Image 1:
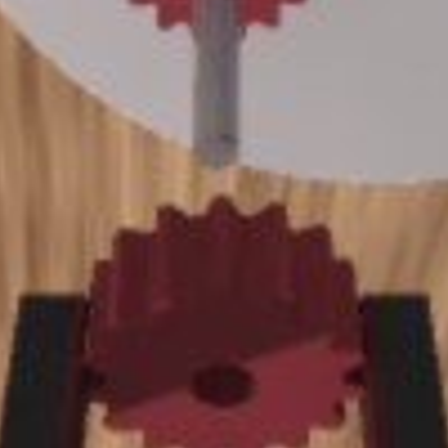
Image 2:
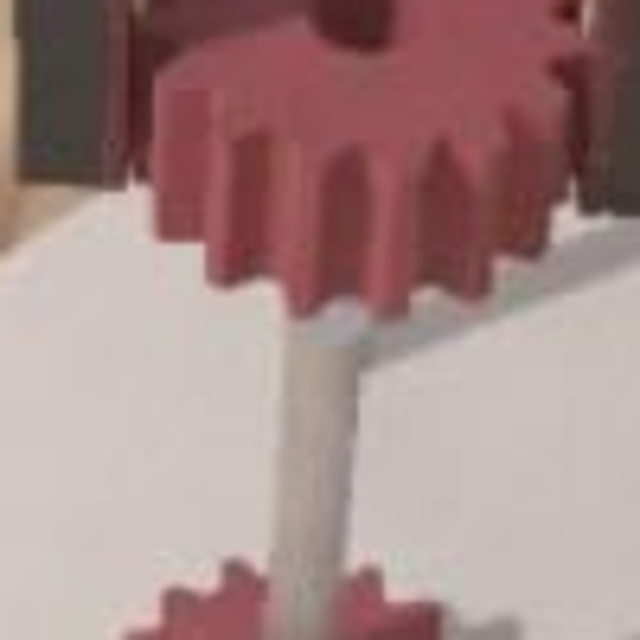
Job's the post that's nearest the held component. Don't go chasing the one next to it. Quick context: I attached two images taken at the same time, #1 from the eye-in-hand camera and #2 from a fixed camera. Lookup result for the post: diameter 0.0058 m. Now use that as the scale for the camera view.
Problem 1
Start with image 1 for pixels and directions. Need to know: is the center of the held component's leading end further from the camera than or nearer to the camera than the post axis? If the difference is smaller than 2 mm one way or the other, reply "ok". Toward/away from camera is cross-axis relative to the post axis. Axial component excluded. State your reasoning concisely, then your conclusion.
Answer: Image 1: leading end at [223, 291], post at [216, 151]
Image 2: leading end at [351, 170], post at [326, 318]
Let g be the gap along the axis, d the offset away from image 1's camera, and s the offset to the right in image 1
s ≈ 0.8 mm
In image 1 it looks 15.5 mm out along the axis: 0.66 g + 0.75 d = 15.5
In image 2 it looks 10.0 mm out along the axis: 0.72 g - 0.7 d + 0.01 s = 10.0
Solving: g = 18.3 mm, d = 4.6 mm
Final answer: Further
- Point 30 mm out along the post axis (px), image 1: [215, 347]
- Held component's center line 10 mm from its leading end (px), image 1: [224, 362]
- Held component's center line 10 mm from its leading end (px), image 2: [361, 55]
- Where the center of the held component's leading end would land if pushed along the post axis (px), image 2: [335, 363]
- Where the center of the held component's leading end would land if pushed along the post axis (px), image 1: [223, 179]
